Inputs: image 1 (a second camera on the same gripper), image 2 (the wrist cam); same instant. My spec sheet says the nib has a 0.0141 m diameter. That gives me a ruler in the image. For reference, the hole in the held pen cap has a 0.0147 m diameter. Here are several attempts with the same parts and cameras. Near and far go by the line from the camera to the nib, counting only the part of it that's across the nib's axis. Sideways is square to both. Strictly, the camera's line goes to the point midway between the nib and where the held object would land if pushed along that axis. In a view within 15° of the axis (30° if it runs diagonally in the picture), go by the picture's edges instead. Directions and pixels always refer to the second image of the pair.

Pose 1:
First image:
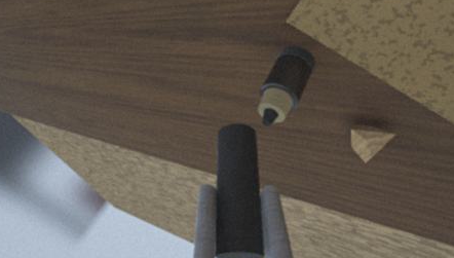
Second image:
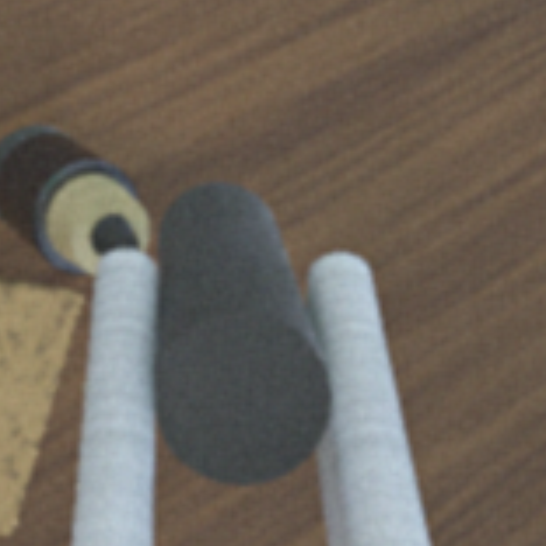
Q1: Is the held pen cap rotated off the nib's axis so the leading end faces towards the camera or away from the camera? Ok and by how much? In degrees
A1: 22° away

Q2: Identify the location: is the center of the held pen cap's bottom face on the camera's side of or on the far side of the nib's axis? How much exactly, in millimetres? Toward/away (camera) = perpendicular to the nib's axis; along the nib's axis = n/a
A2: 6 mm to the far side

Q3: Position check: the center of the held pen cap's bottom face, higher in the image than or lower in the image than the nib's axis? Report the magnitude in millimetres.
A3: 8 mm higher
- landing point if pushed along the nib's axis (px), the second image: [188, 222]

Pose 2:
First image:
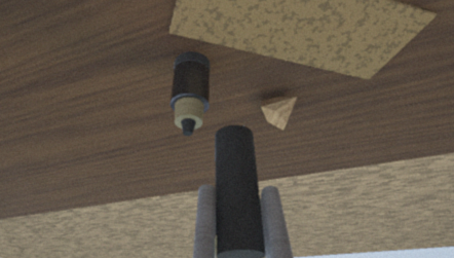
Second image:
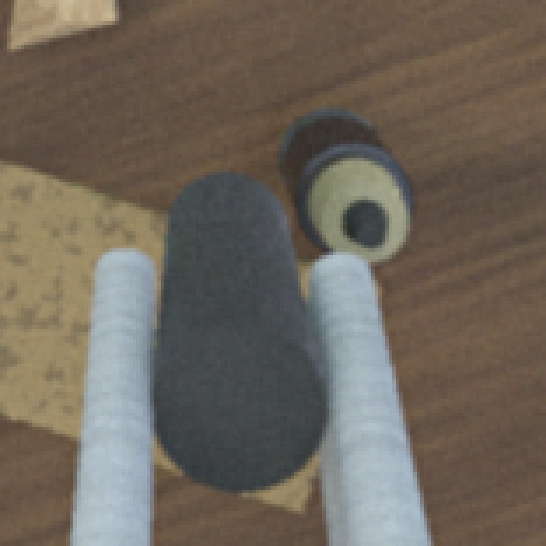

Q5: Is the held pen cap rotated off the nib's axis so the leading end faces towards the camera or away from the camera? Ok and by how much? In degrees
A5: 1° towards

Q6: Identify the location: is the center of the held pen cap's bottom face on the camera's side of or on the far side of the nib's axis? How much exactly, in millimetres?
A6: 7 mm to the camera's side

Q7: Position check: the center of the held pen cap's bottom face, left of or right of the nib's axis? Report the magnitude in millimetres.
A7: 19 mm left
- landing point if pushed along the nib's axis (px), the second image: [226, 228]

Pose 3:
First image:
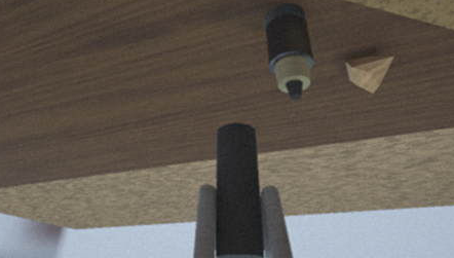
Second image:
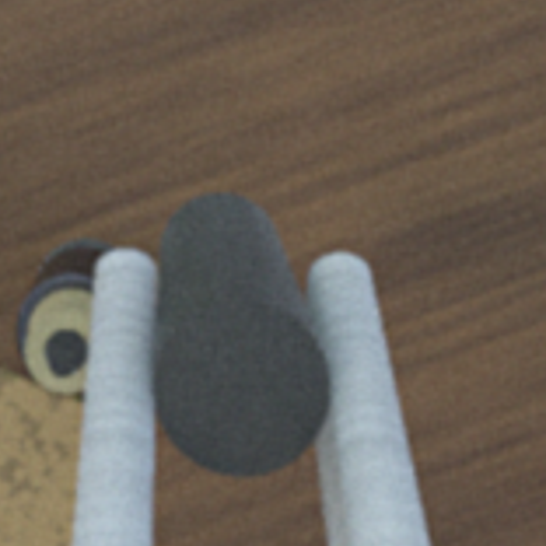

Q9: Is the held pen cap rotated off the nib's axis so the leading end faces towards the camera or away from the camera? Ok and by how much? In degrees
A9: 2° towards

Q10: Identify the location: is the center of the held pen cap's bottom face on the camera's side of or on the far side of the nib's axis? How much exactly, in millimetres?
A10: 21 mm to the camera's side

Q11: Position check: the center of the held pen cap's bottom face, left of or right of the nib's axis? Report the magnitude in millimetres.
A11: 21 mm right
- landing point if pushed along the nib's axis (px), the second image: [218, 241]

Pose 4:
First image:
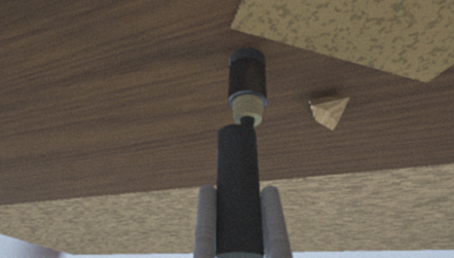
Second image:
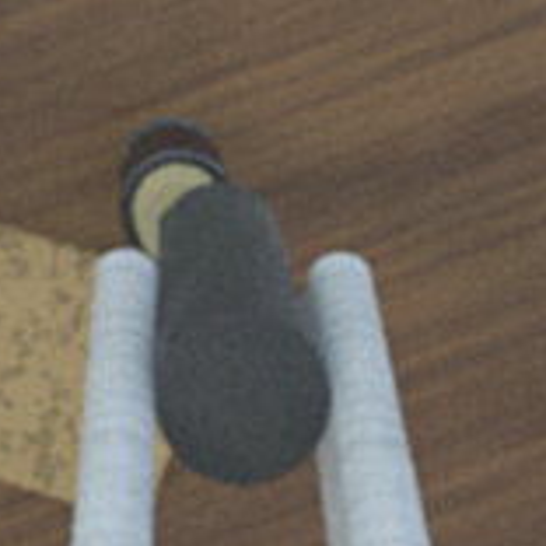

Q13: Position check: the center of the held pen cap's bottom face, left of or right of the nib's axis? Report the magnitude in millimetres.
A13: 5 mm right
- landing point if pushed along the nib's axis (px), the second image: [217, 238]

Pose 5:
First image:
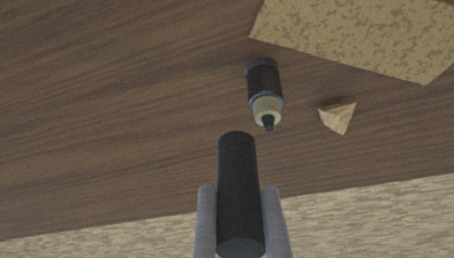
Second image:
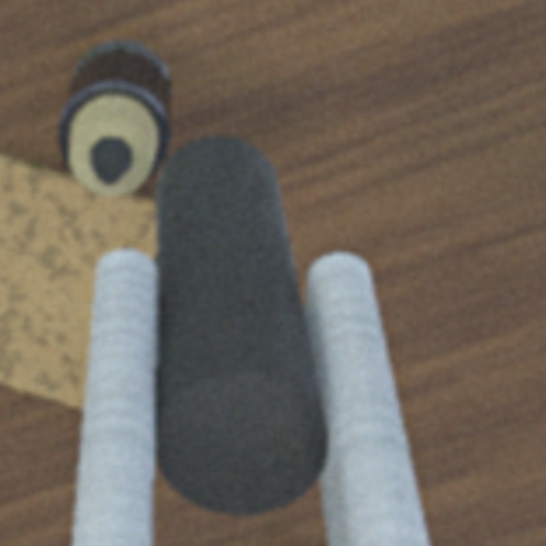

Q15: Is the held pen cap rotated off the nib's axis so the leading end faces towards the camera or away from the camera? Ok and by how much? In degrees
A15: 8° towards

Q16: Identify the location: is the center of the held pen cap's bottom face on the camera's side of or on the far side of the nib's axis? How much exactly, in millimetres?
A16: 1 mm to the camera's side

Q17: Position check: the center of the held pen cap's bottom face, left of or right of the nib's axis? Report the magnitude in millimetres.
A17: 16 mm right
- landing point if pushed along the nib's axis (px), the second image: [214, 168]

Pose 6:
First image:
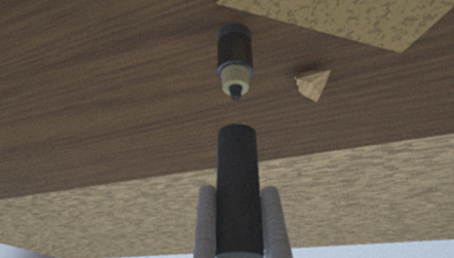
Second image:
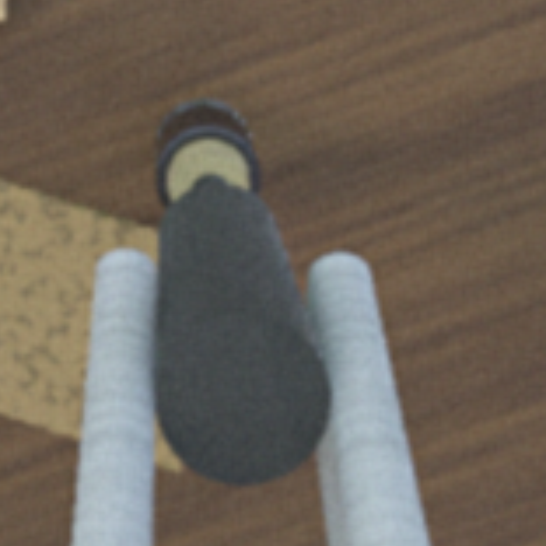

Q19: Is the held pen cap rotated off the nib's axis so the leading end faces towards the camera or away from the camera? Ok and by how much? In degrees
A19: 0°

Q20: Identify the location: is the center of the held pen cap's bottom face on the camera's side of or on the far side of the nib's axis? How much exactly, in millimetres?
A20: 0 mm

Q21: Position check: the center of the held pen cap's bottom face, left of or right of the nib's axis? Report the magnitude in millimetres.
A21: 0 mm
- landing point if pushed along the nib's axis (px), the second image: [212, 203]
